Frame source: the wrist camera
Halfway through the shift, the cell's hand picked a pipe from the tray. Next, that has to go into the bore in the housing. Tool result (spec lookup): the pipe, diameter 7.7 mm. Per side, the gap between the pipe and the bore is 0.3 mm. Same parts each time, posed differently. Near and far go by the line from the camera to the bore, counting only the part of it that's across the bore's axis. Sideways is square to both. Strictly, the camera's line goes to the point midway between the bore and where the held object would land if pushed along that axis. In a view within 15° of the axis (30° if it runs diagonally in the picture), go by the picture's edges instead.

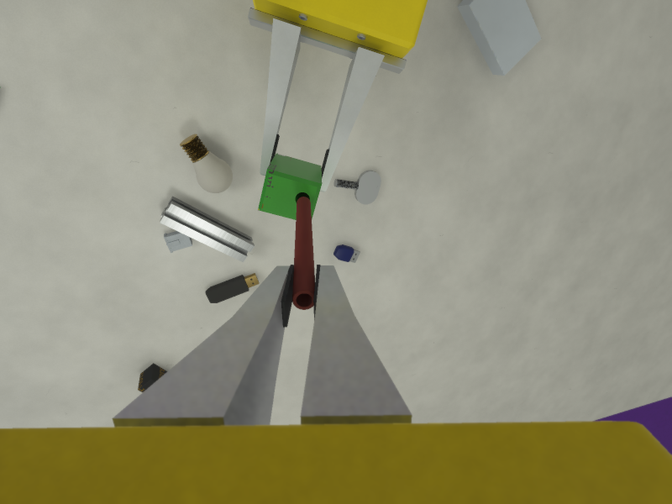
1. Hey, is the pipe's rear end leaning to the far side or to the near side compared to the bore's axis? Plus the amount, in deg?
Far side, 1.5 degrees
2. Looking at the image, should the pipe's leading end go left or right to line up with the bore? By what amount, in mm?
Left, 0.9 mm
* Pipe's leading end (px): [303, 203]
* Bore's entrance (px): [302, 199]

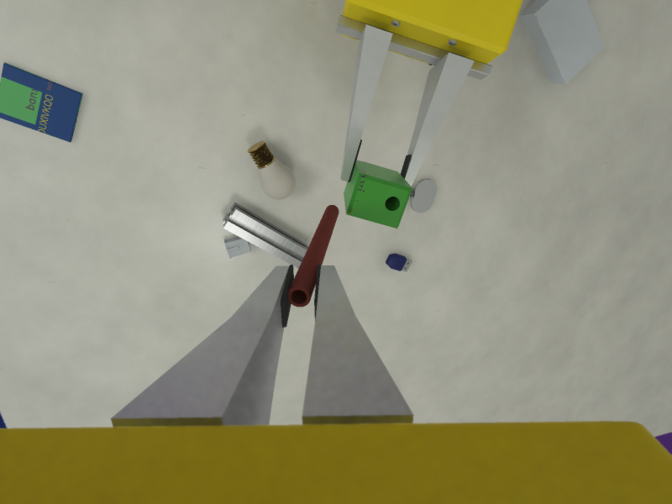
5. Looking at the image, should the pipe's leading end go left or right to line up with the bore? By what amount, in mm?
Right, 33.5 mm
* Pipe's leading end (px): [332, 211]
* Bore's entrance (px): [392, 203]

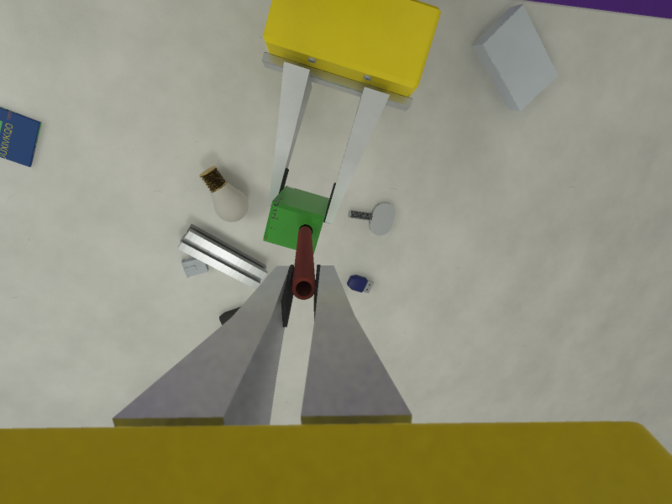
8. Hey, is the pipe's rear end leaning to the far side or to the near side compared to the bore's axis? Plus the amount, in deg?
Near side, 8.2 degrees
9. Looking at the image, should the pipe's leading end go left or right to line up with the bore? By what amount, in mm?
Right, 0.1 mm
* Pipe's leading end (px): [304, 232]
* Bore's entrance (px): [305, 231]

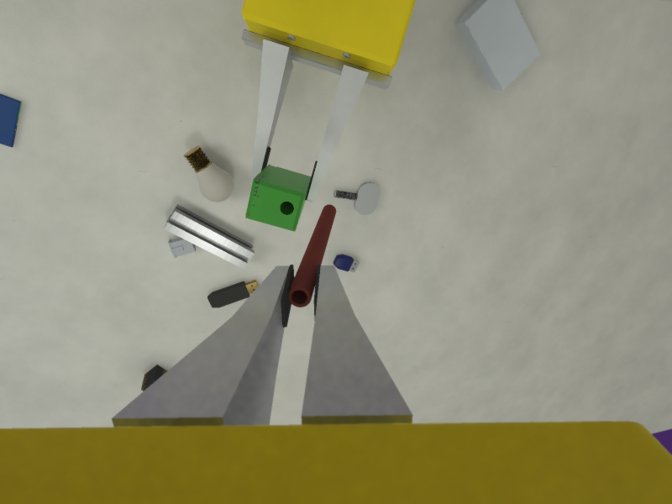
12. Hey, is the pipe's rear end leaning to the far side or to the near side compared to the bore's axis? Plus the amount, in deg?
Far side, 1.5 degrees
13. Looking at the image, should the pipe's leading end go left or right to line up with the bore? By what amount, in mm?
Left, 23.7 mm
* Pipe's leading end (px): [329, 211]
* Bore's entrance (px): [286, 208]

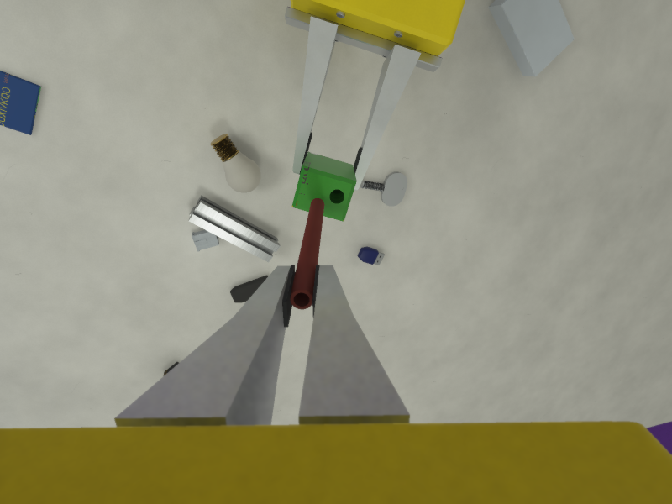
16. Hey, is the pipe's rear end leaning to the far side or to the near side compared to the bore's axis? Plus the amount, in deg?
Far side, 2.2 degrees
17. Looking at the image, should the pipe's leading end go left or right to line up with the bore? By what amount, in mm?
Right, 10.5 mm
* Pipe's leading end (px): [317, 204]
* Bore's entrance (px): [336, 196]
